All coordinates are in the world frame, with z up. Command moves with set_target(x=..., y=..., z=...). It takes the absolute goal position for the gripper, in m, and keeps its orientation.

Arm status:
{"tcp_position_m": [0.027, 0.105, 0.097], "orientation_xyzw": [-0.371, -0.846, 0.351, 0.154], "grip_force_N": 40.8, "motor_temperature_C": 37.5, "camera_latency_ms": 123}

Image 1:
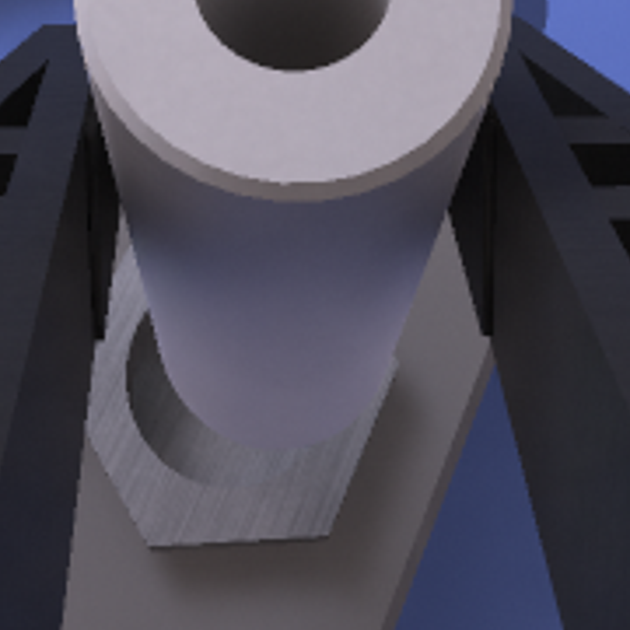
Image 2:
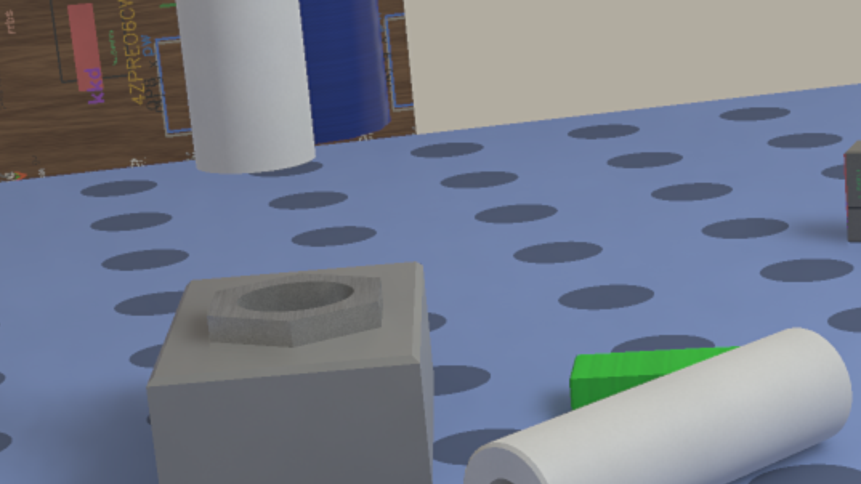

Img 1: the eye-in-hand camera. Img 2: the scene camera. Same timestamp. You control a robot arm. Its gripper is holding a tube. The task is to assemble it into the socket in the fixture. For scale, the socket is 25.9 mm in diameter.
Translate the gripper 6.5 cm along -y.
set_target(x=0.027, y=0.040, z=0.097)
